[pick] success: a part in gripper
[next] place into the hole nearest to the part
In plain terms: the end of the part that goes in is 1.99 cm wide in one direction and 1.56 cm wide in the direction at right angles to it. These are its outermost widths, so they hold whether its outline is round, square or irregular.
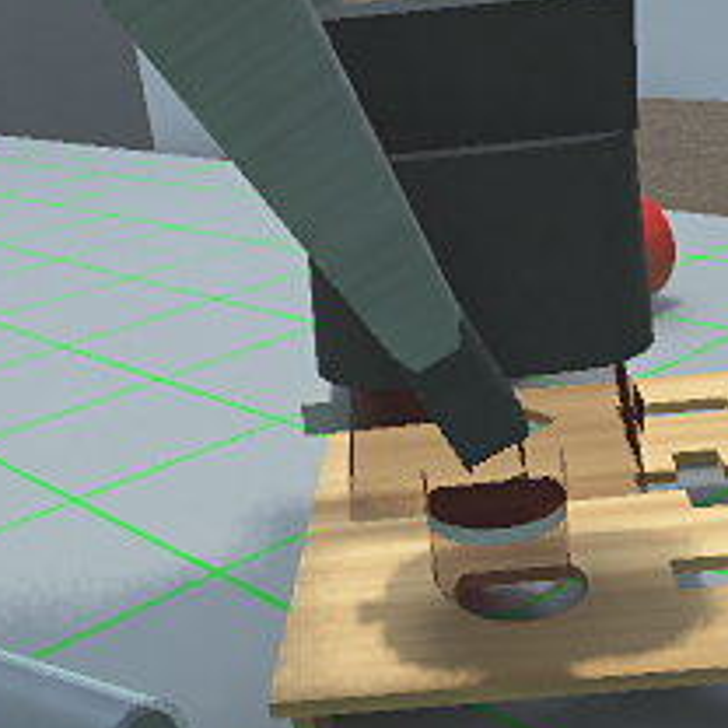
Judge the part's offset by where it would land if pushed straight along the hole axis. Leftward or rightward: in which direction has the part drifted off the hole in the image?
Leftward
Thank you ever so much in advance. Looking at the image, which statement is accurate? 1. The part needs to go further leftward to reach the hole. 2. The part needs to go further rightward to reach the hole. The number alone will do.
2
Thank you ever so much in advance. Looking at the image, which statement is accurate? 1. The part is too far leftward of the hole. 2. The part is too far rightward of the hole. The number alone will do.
1
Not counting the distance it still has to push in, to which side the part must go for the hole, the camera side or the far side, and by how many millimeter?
To the far side, 4.5 mm.
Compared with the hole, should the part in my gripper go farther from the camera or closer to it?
It should go farther from the camera.
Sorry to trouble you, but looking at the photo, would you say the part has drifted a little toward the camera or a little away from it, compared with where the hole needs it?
toward
